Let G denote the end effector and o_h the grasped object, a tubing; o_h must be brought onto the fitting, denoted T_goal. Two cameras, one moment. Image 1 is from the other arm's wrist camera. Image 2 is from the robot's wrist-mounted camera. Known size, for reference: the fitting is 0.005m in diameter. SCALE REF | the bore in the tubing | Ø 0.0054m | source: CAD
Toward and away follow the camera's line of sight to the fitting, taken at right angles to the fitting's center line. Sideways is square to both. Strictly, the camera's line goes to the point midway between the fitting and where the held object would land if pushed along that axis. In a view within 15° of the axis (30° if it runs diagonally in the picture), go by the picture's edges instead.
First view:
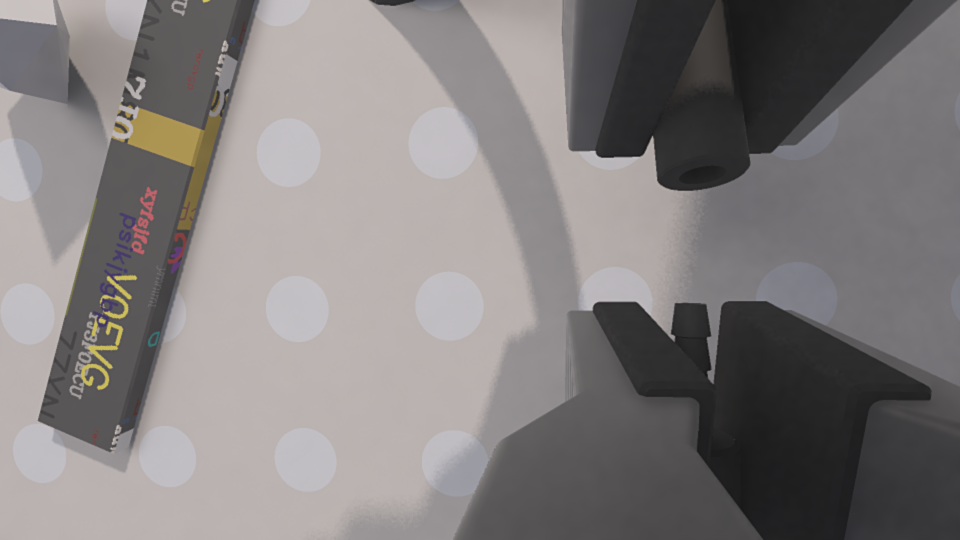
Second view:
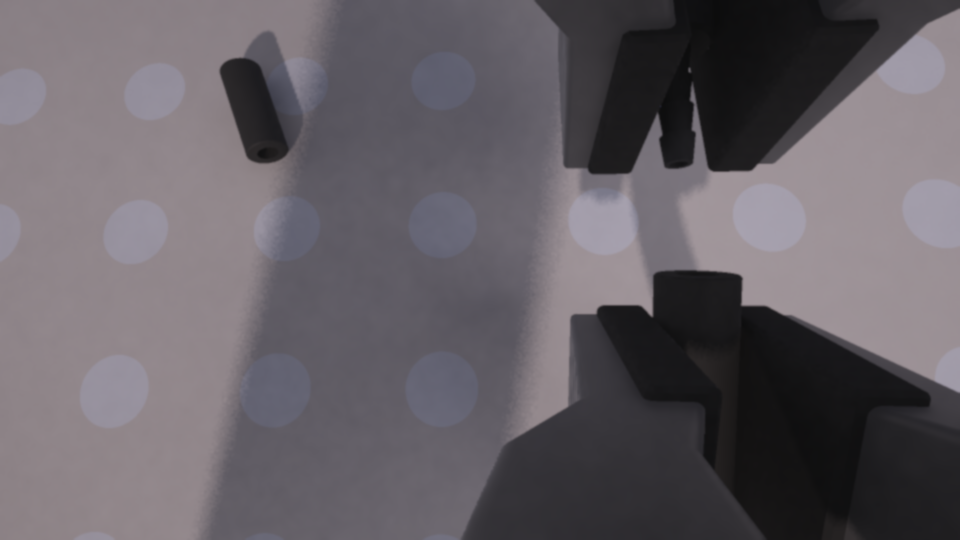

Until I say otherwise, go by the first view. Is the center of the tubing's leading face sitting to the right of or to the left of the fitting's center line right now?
Right
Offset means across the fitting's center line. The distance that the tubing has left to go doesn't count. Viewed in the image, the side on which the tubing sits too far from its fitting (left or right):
Right
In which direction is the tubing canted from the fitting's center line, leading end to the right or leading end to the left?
Right
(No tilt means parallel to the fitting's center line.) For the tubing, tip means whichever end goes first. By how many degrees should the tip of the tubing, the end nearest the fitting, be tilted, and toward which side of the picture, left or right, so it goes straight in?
5° to the left
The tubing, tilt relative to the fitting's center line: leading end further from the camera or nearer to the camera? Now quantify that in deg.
12° nearer
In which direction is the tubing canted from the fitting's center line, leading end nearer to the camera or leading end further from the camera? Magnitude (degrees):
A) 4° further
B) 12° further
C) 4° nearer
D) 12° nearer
D
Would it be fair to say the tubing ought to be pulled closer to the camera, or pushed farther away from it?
pushed
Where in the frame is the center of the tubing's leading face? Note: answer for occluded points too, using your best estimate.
[702, 175]
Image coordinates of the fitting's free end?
[690, 303]
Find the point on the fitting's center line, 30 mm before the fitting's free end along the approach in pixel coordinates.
[688, 83]
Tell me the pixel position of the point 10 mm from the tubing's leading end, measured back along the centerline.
[693, 105]
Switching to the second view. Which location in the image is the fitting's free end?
[678, 164]
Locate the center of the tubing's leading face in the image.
[696, 273]
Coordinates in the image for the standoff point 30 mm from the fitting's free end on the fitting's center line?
[689, 374]
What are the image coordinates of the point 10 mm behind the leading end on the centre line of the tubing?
[693, 347]
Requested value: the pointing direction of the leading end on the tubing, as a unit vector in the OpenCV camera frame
[-0.02, -1.00, -0.10]
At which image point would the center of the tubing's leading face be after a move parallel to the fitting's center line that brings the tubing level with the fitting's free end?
[689, 153]
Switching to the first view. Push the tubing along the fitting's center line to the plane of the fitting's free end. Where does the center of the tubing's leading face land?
[703, 306]
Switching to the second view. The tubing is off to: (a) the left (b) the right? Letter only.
b
